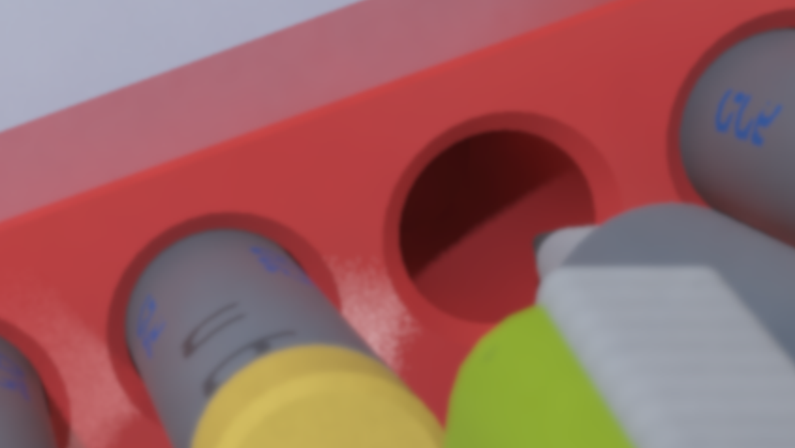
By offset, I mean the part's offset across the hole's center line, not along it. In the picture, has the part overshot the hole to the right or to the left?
It has overshot to the right.

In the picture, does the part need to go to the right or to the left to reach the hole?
It needs to go to the left.
